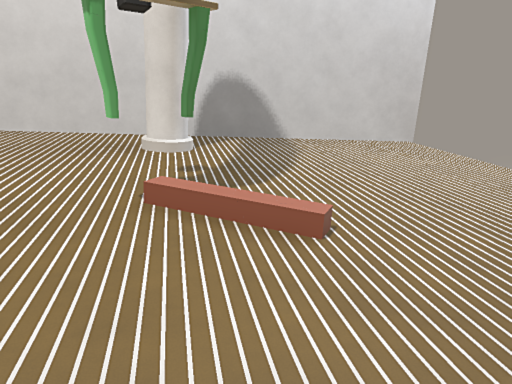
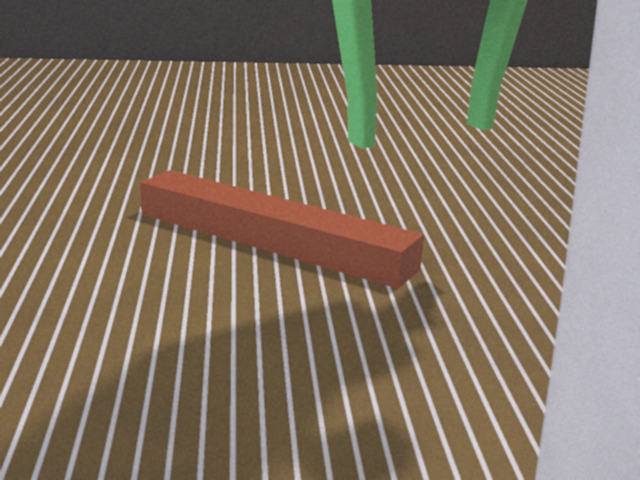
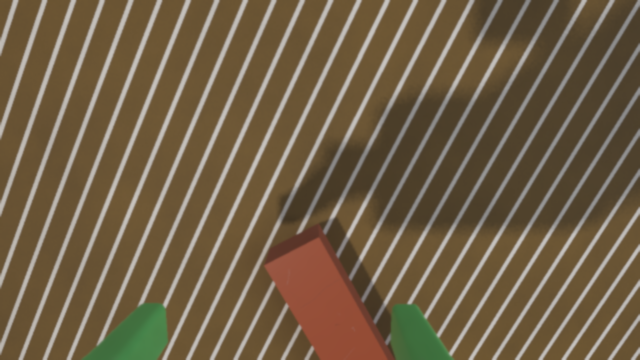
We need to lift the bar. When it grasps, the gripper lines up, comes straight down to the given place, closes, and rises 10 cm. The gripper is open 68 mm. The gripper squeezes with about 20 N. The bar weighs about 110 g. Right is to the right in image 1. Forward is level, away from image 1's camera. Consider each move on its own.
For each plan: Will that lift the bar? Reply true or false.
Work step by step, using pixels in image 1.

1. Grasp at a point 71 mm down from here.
Open fingertips: [119, 191] and [183, 184]
Their height above the table: 12 mm
Way in: clear.
The fingers overlap it by 10 mm from their tips.
They meet a corner or a slope.
That's too steep for friction to hold.
Answer: false

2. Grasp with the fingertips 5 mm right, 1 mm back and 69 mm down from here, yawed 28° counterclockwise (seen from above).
Open fingertips: [134, 193] and [177, 179]
Their height above the table: 15 mm
Way in: clear.
The fingers overlap it by 7 mm from their tips.
Width at the pads: 28 mm
Once gripped, the pads press on it head-on.
Weight: about 110 g
Center of mass: [232, 203], 86 mm horizontally from the middle of where it's gripped
The pads can hold that.
Answer: true

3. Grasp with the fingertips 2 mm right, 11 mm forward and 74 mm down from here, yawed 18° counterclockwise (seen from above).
Open fingertips: [131, 194] and [181, 182]
Their height above the table: 9 mm
Way in: clear.
The fingers overlap it by 13 mm from their tips.
They only catch its edge, so the first finger pushes it aside.
Answer: false

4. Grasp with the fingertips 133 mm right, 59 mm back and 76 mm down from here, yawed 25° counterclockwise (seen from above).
Open fingertips: [270, 229] and [301, 209]
Their height above the table: 7 mm
Way in: clear.
The fingers overlap it by 15 mm from their tips.
Width at the pads: 29 mm
Once gripped, the pads press on it head-on.
Weight: about 110 g
Center of mass: [232, 203], 55 mm horizontally from the middle of where it's gripped
The pads can hold that.
Answer: true

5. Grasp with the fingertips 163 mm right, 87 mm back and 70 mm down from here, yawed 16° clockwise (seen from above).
Open fingertips: [289, 227] and [360, 221]
Their height above the table: 13 mm
Way in: clear.
The fingers overlap it by 9 mm from their tips.
They meet a corner or a slope.
That's too steep for friction to hold.
Answer: false

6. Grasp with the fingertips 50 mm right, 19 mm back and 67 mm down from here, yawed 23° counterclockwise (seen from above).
Open fingertips: [176, 199] and [218, 185]
Their height above the table: 16 mm
Way in: clear.
The fingers overlap it by 6 mm from their tips.
Width at the pads: 29 mm
Once gripped, the pads press on it head-on.
Weight: about 110 g
Center of mass: [232, 203], 38 mm horizontally from the middle of where it's gripped
The pads can hold that.
Answer: true
